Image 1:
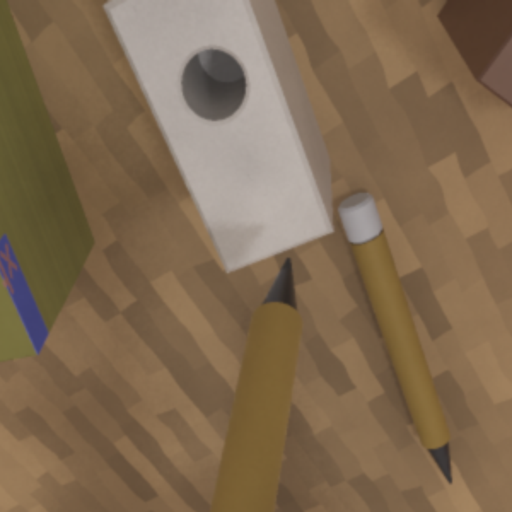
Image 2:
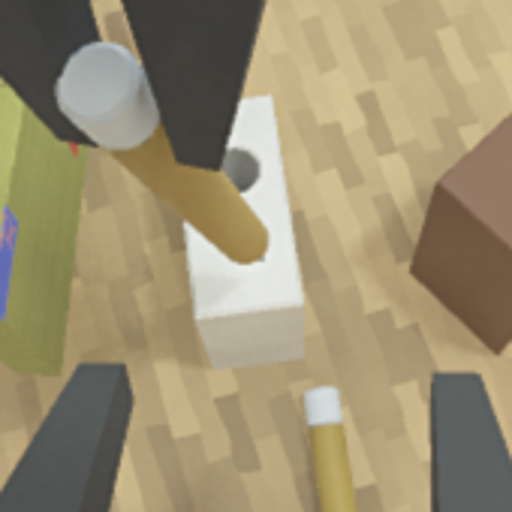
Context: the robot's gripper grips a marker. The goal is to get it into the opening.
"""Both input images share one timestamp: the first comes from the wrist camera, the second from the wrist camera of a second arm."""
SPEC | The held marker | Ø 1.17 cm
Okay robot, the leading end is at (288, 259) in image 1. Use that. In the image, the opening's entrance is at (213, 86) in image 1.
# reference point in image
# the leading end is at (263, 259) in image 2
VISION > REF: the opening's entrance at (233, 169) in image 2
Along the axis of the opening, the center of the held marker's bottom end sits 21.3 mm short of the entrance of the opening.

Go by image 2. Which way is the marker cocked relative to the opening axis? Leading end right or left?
Right

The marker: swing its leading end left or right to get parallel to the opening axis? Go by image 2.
Left

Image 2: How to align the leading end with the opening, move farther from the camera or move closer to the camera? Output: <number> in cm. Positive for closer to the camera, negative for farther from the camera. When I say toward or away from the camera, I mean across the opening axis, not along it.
-3.8

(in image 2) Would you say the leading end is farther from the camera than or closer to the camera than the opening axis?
Closer

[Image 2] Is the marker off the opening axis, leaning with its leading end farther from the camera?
Yes
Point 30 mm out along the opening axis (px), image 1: (199, 124)
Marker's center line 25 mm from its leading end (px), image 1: (276, 327)
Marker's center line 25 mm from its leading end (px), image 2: (244, 239)
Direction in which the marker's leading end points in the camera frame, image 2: [0.13, 0.17, 0.98]
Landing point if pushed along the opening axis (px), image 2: (266, 286)
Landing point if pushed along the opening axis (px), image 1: (290, 225)

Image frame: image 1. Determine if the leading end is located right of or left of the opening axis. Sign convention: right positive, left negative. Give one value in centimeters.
2.5
